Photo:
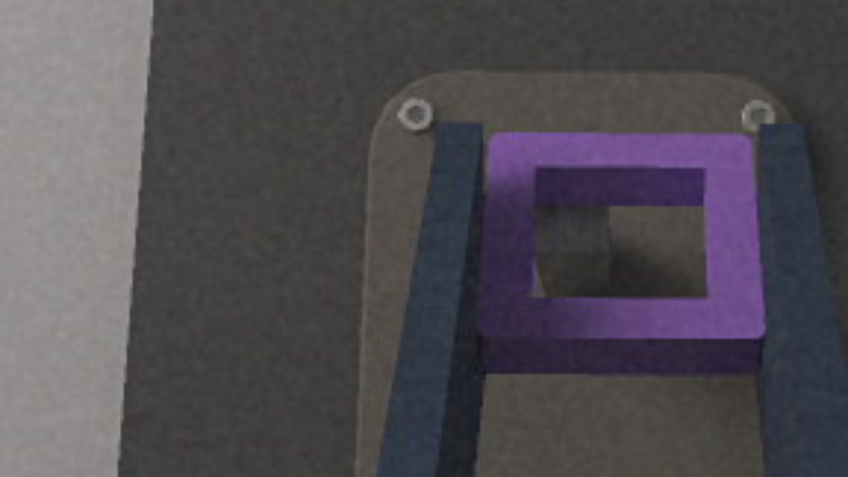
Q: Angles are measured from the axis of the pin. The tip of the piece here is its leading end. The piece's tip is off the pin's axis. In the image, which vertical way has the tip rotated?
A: Down

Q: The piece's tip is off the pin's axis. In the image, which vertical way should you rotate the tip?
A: Up

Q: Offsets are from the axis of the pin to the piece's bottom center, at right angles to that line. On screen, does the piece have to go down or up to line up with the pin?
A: Up

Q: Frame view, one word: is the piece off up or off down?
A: down

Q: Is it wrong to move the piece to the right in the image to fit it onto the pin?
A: Yes
